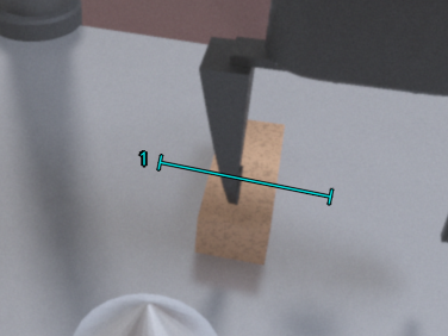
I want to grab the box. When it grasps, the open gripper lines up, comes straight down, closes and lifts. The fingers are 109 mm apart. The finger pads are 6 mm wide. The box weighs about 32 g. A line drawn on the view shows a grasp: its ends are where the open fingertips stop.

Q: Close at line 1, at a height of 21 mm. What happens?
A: It's held firmly, and lifts cleanly.
